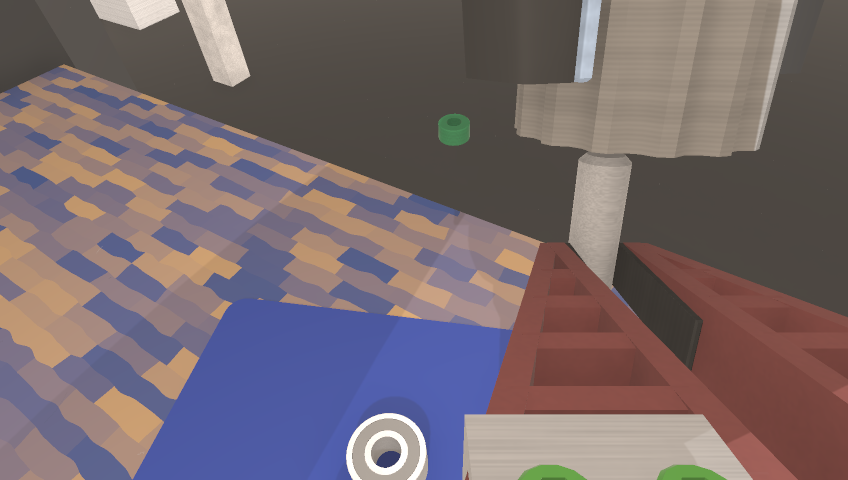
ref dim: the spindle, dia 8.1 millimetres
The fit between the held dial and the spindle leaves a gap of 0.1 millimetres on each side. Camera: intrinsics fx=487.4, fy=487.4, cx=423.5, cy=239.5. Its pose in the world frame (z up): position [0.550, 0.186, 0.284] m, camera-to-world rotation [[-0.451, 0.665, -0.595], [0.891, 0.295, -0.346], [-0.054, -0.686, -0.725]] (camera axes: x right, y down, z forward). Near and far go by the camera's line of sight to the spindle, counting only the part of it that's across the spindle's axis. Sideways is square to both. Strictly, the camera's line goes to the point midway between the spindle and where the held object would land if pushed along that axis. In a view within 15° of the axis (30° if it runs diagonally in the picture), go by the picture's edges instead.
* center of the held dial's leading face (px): (627, 133)
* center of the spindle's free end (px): (606, 154)
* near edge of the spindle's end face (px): (605, 157)
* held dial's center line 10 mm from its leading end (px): (638, 65)
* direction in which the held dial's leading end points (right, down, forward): [0.00, 0.93, 0.38]
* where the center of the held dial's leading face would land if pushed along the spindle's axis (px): (624, 155)
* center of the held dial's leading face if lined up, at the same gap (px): (609, 132)
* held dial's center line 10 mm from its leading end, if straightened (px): (638, 65)
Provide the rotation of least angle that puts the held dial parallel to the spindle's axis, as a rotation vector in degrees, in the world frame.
[0, 0, 0]
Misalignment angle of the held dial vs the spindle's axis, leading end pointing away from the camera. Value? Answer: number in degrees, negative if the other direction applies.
0
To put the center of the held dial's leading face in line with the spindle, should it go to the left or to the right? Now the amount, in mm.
3 mm left
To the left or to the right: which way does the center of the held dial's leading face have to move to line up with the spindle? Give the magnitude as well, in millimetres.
3 mm left
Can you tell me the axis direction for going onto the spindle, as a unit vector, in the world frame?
[0.39, 0.14, -0.91]
